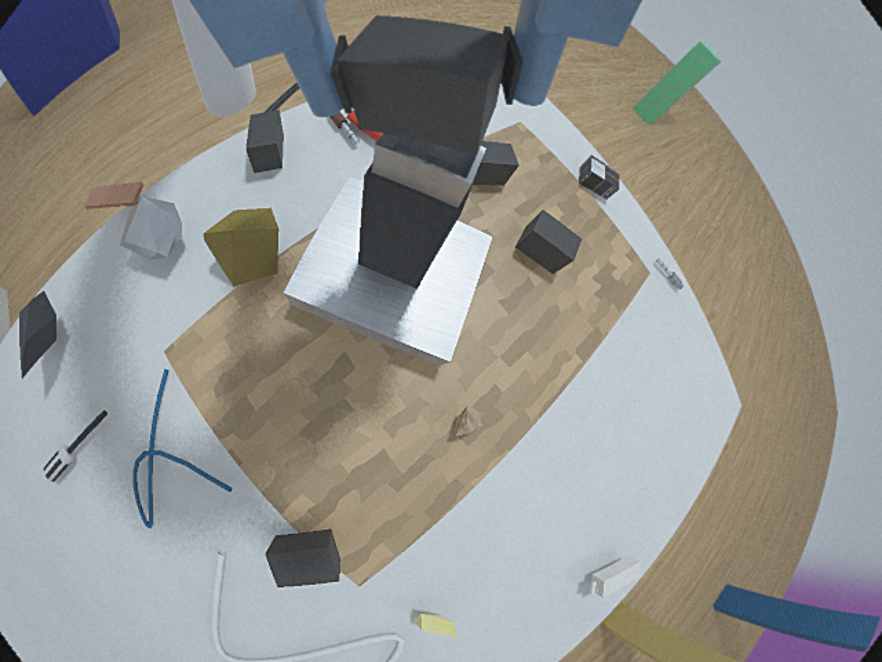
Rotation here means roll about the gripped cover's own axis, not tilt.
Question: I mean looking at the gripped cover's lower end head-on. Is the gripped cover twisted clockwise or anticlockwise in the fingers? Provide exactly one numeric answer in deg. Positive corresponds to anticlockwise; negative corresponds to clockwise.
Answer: +21.8
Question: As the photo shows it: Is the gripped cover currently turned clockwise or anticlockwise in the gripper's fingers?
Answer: Clockwise
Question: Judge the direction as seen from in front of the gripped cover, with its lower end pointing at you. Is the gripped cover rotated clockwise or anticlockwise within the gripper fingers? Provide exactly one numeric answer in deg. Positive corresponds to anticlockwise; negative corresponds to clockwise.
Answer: +21.8
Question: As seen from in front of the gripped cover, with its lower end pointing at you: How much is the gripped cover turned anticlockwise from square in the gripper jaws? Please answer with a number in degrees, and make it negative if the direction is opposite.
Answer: +21.8
